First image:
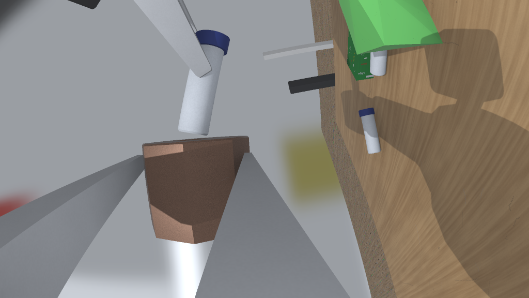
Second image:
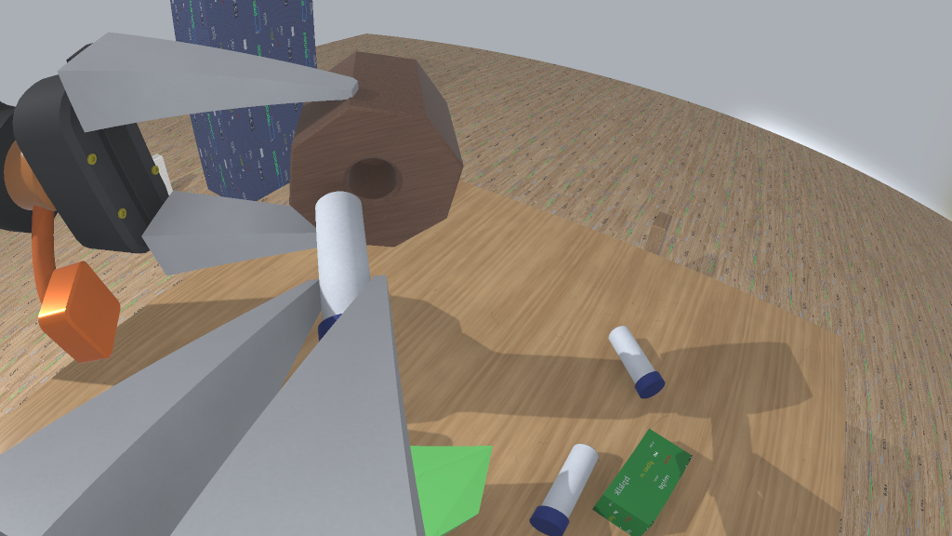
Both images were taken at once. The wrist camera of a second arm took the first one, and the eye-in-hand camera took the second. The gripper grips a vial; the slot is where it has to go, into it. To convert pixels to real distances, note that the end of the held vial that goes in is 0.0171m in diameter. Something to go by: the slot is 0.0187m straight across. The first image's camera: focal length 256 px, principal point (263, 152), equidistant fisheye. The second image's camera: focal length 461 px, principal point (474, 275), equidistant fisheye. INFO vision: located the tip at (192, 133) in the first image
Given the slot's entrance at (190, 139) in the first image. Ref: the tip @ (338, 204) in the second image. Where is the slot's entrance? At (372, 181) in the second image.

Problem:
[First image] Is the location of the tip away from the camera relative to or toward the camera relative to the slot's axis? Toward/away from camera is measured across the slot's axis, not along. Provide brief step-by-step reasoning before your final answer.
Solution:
The first image: tip at (192, 133), slot at (190, 139)
The second image: tip at (338, 204), slot at (372, 181)
Let g be the gap along the axis, d the offset away from the first image's camera, and s the offset to the right in the first image
s ≈ 1.6 mm
In the first image it looks 3.4 mm out along the axis: 1.0 g + 0.02 d = 3.4
In the second image it looks -12.6 mm across the axis (right is positive): 0.91 d + 0.41 s = -12.6
Solving: g = 3.7 mm, d = -14.6 mm
Answer: Toward
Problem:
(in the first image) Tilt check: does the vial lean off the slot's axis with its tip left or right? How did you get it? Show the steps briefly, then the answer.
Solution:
Tip at (192, 133)
50 mm back along its center line: (210, 47)
If it were straight, that would be at (189, 45)
The difference has a component of 20.7 px right
At about 1.75 px/mm, that's 20.7 / 1.75 = 11.8 mm
Its rear end leans asin(11.8 / 50) = 14° that way, so its tip points left
Answer: Left
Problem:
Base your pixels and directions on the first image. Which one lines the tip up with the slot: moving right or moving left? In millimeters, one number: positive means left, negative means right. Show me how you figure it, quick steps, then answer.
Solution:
Tip at (192, 133), slot at (190, 139)
Gap along the axis ≈ 3.7 mm
Pushed straight in, it lands at (193, 140)
Its miss has a component of 2.7 px right
Scale that way ≈ 1.71 px/mm
Offset = 2.7 / 1.71 = 1.6 mm
Answer: +1.6
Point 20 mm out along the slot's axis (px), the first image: (188, 106)
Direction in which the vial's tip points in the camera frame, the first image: [-0.17, 0.99, 0.03]
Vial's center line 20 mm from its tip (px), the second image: (342, 250)
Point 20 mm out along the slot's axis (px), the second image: (372, 217)
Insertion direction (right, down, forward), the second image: [-0.17, -0.74, 0.65]
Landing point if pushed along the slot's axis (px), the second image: (338, 198)
